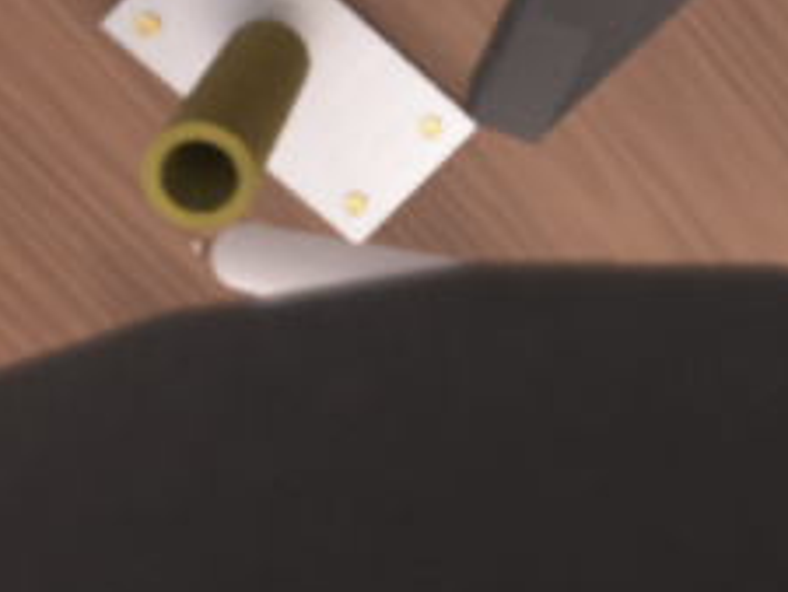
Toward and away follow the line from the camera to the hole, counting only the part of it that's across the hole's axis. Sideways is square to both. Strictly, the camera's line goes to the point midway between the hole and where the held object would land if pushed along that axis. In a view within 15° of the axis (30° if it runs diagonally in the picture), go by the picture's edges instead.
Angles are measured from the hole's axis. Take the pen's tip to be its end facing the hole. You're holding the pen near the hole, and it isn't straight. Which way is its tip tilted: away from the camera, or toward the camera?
away
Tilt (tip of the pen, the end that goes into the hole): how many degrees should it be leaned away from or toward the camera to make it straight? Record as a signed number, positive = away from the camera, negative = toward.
-26°
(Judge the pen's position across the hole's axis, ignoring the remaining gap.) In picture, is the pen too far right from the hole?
Yes
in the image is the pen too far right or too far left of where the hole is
too far right
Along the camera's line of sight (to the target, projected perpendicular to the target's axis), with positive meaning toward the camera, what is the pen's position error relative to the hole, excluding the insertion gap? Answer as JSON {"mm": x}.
{"mm": -7.2}
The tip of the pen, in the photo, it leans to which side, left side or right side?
left
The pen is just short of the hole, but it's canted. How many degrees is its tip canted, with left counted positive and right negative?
+18°
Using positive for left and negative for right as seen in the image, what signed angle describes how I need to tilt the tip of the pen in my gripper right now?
-18°
